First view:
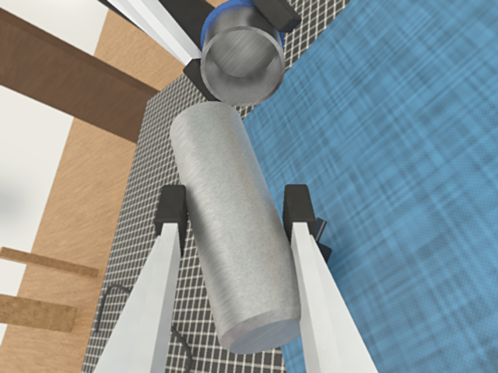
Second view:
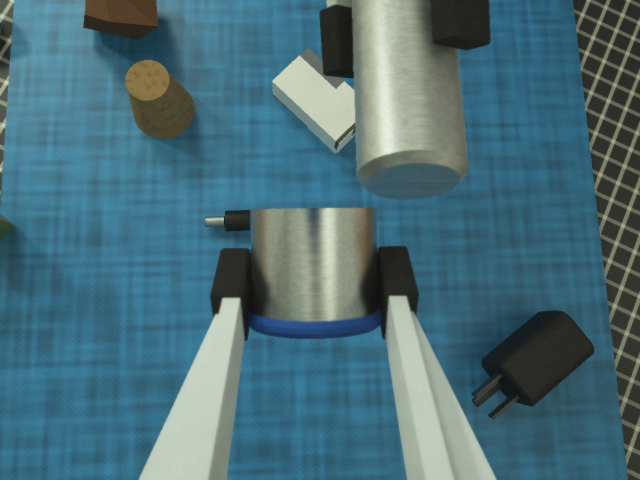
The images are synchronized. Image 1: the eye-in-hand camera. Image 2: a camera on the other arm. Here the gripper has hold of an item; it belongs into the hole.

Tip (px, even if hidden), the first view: [204, 125]
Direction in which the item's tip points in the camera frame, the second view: [0.00, 0.95, -0.30]
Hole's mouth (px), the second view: [313, 208]
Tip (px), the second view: [412, 182]
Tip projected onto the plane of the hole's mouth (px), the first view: [205, 117]

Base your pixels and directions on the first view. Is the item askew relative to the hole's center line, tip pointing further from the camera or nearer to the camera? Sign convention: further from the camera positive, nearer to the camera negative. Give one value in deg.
-13

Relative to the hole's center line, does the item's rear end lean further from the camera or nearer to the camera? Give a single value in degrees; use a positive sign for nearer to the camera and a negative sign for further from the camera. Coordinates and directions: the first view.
-13
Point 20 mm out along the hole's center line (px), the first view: [243, 97]
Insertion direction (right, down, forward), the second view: [0.01, 1.00, 0.05]

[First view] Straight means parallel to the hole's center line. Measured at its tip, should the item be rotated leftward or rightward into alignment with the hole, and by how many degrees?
Rightward, 16°
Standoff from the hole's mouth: 5 mm
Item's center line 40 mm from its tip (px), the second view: [403, 30]
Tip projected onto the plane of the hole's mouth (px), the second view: [412, 207]

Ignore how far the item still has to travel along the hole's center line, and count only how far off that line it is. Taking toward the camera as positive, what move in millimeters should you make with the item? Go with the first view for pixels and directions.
19 mm

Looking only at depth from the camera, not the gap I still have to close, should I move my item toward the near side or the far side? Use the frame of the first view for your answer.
Toward the near side.
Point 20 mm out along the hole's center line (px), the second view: [312, 115]
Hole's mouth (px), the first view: [243, 68]

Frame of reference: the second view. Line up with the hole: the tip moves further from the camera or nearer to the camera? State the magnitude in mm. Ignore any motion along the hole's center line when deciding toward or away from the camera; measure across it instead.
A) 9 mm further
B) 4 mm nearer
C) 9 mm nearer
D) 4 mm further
B

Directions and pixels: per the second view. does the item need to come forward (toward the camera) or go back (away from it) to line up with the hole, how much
forward, 4 mm
